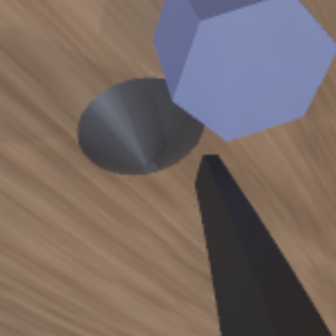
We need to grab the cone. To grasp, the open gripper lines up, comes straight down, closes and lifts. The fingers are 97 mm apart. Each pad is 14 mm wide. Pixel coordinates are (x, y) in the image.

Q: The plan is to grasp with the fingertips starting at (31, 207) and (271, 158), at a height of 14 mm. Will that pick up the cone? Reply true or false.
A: false
